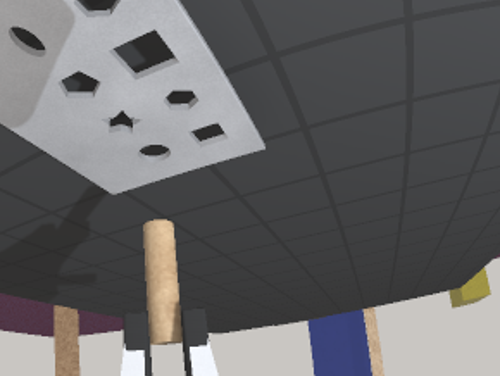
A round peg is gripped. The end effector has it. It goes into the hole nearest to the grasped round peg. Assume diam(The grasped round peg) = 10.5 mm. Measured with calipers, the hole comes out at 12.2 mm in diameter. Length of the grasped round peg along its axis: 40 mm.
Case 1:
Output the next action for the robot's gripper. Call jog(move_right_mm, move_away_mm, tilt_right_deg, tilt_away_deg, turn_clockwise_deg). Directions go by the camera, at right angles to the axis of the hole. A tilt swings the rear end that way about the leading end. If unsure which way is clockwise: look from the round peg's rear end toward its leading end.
jog(0.0, 0.2, 0, 0, 0)
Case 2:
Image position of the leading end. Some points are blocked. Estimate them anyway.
[158, 225]
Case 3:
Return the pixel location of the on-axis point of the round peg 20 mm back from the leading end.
[162, 281]
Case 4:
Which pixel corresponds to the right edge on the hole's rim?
[170, 152]
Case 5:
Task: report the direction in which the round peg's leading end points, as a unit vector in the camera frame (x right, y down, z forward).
[-0.08, -0.95, 0.31]
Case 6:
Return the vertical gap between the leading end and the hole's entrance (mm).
29.7 mm
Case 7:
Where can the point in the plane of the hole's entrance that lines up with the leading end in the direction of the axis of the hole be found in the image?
[154, 153]
